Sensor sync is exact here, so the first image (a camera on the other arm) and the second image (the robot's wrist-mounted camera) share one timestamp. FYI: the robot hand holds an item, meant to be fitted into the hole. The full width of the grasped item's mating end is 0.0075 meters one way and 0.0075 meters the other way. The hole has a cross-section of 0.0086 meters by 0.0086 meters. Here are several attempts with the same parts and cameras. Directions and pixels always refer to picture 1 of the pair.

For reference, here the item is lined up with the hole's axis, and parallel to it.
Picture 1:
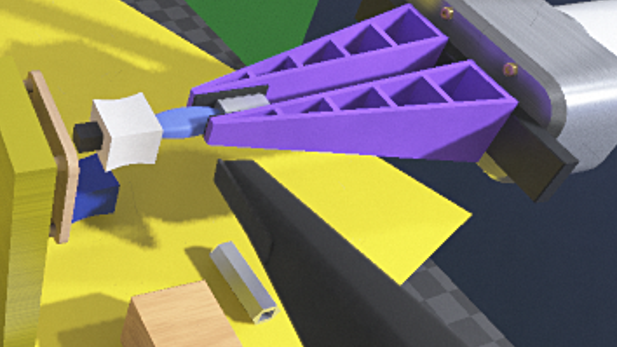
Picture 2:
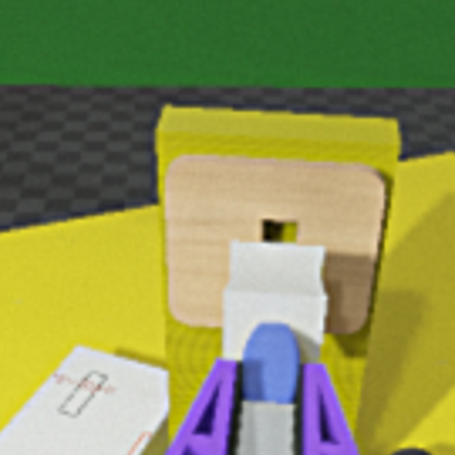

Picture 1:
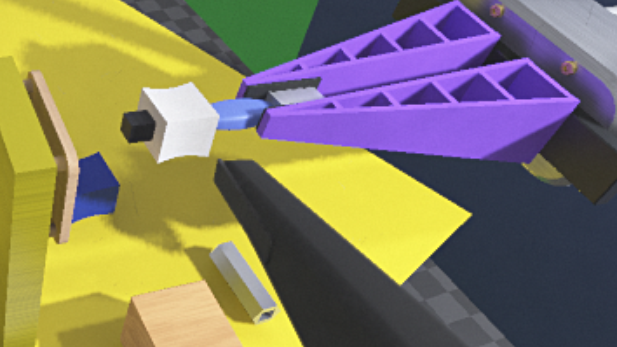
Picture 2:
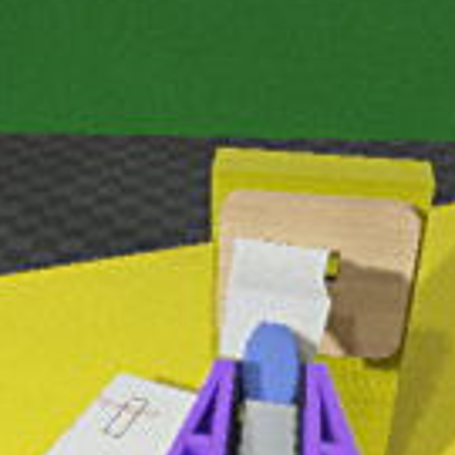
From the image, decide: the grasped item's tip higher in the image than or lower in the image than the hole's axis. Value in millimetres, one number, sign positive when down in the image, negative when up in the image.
-1.1

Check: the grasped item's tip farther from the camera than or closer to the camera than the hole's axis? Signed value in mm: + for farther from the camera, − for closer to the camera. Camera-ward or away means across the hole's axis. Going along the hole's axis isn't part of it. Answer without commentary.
-17.4

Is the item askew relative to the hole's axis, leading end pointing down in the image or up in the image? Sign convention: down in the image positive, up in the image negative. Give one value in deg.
-1
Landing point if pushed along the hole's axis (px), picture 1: (64, 137)

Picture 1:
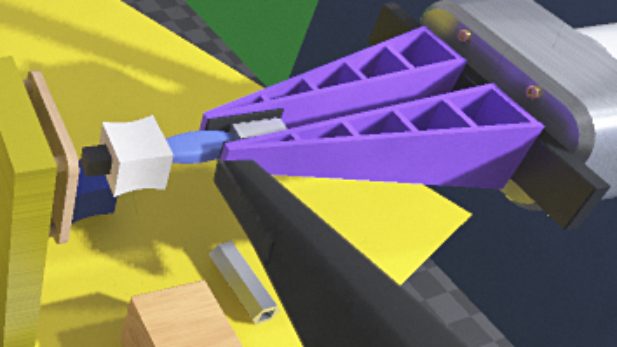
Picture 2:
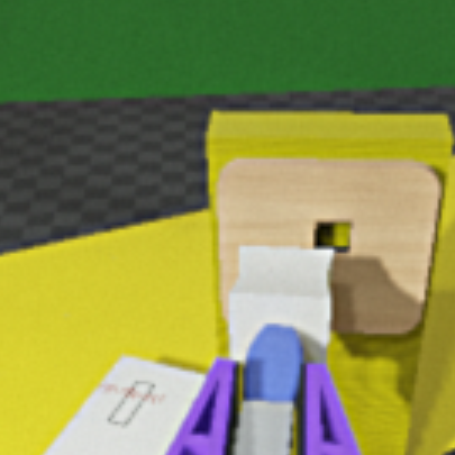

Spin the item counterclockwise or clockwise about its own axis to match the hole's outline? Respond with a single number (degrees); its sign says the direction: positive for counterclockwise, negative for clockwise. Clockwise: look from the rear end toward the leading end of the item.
1

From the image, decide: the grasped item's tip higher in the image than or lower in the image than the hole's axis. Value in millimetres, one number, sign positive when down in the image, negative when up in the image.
8.6

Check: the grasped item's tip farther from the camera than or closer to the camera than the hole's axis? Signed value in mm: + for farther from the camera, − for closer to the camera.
-5.7

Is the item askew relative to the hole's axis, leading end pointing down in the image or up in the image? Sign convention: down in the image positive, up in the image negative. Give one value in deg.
-1

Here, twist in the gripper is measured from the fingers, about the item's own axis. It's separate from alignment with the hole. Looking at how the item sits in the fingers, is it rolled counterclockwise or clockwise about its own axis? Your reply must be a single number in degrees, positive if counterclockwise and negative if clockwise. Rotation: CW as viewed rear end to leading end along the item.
2
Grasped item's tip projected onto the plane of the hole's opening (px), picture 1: (60, 166)

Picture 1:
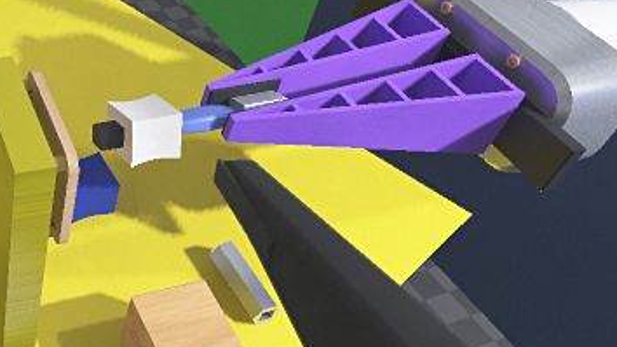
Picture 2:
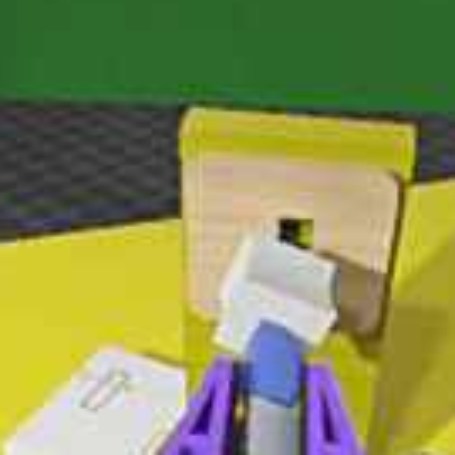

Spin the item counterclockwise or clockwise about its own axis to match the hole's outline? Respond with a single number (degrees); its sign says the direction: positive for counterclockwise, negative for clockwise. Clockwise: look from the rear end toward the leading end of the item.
21

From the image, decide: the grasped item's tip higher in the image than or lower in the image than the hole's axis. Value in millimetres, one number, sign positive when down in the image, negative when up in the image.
0.6

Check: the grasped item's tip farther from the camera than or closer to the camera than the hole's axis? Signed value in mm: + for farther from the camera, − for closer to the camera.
-3.7

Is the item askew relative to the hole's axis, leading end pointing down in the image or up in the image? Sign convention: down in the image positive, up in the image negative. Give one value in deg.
1

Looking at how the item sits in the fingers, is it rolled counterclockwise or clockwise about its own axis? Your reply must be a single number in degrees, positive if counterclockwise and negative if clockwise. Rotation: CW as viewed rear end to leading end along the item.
-21
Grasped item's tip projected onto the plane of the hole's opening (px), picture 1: (54, 143)

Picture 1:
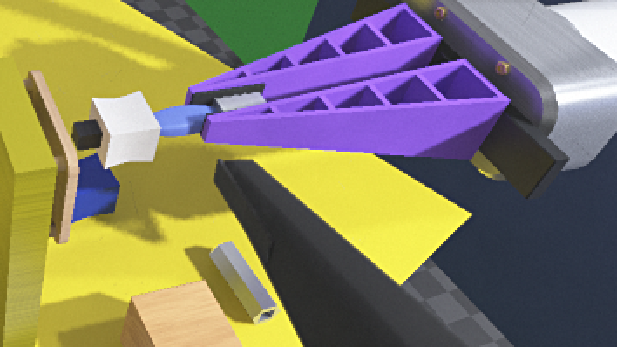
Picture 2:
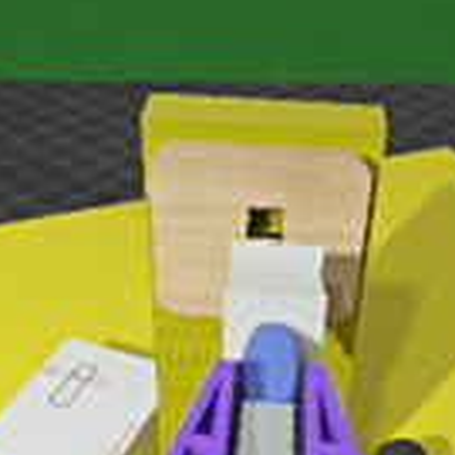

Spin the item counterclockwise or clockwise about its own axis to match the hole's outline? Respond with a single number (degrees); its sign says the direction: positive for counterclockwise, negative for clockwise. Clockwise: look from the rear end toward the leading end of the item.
0

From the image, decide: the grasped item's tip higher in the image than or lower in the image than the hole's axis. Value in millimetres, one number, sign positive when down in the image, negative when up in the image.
-0.8

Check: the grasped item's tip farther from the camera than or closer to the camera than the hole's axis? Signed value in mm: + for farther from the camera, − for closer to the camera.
4.2

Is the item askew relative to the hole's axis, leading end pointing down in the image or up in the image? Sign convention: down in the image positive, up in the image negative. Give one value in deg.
0

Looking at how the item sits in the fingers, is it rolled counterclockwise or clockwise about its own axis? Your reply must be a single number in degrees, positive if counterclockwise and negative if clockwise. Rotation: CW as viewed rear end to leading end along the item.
0
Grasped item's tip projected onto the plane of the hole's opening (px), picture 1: (48, 140)
